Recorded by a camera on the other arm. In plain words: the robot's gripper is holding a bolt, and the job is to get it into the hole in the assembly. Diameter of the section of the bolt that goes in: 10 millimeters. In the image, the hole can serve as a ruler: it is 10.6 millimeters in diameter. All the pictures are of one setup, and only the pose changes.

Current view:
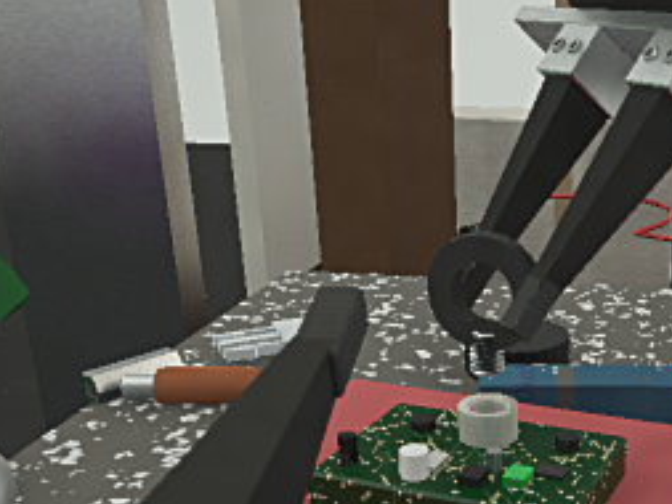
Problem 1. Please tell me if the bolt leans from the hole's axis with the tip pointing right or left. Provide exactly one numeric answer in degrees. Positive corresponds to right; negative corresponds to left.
0.0
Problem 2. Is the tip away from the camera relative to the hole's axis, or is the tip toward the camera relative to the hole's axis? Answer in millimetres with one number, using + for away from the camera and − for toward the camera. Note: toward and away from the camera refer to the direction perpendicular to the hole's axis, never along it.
0
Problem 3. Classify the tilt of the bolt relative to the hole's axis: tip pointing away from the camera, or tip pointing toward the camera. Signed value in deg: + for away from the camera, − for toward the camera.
0.0

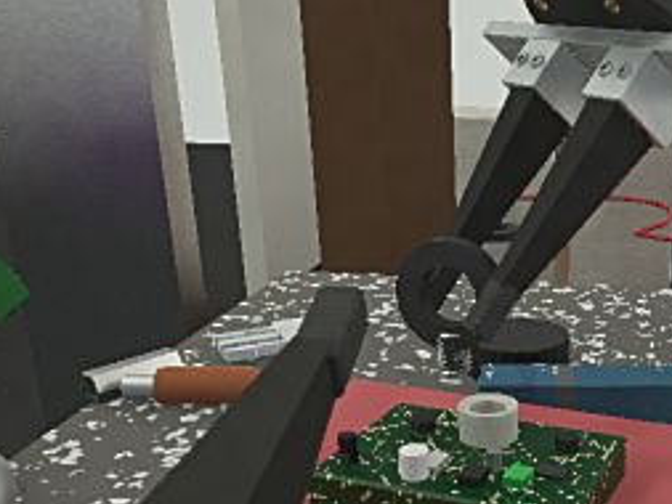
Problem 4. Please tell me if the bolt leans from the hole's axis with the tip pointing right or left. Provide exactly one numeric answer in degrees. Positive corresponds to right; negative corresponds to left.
0.7
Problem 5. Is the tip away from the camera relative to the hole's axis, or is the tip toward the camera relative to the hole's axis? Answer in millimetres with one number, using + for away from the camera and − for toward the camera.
14
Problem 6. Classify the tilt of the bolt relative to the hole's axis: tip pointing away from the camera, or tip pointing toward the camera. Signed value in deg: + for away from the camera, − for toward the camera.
-2.4

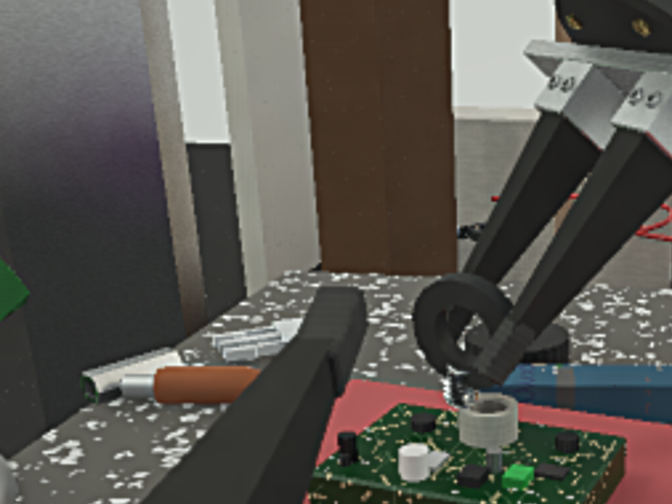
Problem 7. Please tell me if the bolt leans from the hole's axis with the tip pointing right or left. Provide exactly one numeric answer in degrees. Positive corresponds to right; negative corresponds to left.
-6.8
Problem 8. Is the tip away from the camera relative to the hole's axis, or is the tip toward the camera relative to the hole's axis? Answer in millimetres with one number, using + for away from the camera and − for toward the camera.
2
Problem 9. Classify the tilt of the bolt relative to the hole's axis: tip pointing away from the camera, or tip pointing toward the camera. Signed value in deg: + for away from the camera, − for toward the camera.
13.4

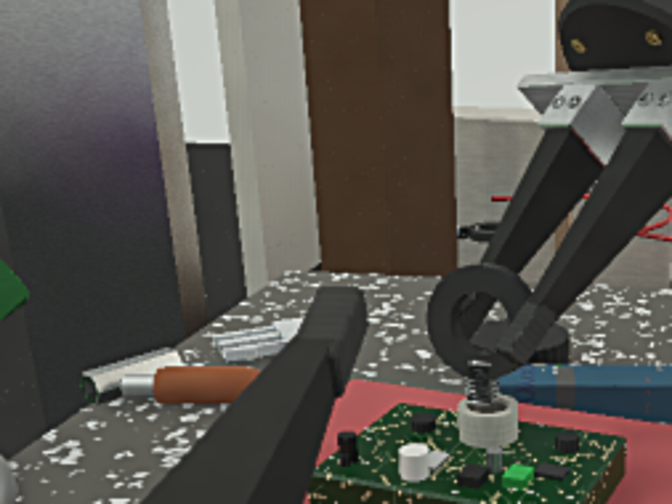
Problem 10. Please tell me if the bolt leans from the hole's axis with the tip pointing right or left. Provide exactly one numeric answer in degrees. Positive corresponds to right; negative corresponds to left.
-1.9
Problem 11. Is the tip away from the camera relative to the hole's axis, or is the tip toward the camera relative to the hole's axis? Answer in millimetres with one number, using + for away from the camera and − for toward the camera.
1
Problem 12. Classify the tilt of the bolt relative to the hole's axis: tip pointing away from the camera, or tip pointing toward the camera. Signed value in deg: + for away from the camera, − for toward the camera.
-8.4

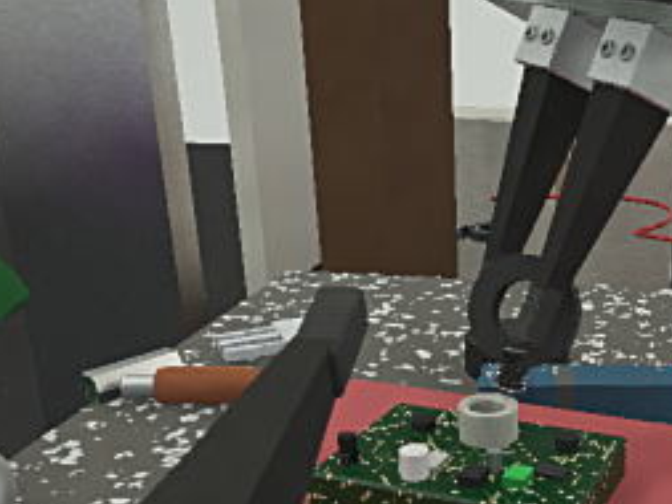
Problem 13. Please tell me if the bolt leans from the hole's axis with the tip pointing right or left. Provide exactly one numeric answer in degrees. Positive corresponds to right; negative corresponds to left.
-12.7
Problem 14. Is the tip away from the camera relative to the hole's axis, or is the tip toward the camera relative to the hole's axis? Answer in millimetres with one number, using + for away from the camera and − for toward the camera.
4
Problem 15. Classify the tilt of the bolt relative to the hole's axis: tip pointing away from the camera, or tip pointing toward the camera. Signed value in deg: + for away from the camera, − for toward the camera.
-13.1

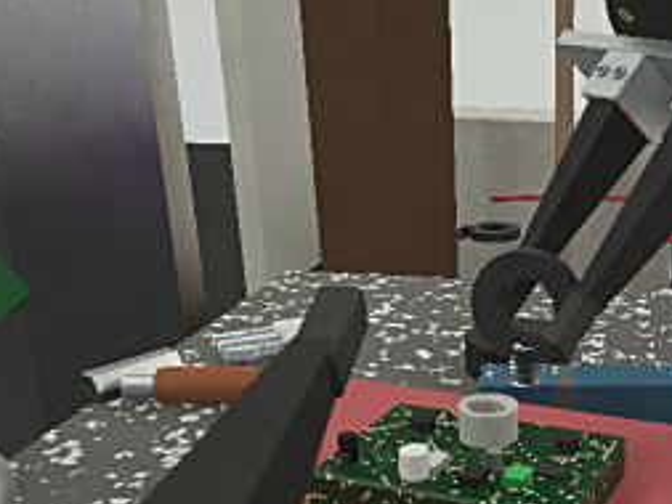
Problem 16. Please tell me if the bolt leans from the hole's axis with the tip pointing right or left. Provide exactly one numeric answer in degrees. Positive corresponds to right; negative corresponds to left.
-2.0
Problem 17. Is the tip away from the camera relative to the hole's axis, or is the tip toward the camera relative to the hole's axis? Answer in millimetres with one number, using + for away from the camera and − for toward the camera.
7
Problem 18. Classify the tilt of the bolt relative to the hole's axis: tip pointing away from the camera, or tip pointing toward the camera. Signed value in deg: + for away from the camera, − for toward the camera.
-0.5

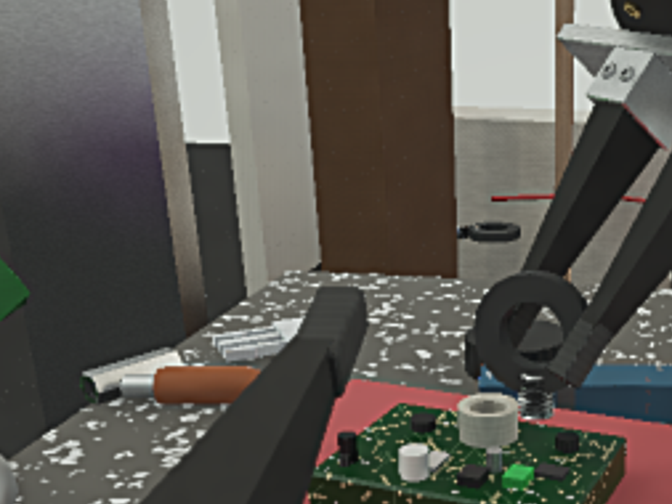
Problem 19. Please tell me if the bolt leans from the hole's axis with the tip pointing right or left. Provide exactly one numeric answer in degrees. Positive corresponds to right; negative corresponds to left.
0.7
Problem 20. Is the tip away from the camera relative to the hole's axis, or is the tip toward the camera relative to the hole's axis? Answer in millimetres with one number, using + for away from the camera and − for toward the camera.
-16
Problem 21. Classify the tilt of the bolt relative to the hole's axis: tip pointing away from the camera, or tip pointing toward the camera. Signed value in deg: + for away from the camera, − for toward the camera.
-5.5

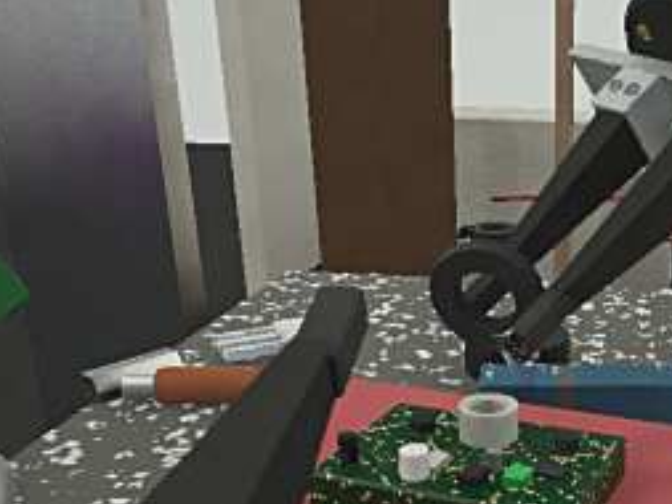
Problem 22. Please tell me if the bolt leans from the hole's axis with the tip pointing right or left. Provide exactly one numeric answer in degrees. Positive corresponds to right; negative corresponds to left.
26.8
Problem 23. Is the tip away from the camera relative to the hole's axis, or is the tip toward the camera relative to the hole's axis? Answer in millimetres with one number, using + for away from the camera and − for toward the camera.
8
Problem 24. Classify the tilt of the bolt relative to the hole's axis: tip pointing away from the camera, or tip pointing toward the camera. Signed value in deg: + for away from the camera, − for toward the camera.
6.7
